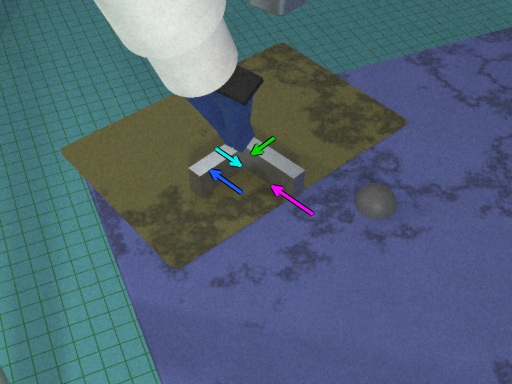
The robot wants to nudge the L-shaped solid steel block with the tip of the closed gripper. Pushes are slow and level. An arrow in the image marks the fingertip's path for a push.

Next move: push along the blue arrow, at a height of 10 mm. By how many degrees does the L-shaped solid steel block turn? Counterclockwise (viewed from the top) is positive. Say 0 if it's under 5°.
-21

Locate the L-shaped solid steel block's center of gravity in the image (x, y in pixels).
(246, 166)
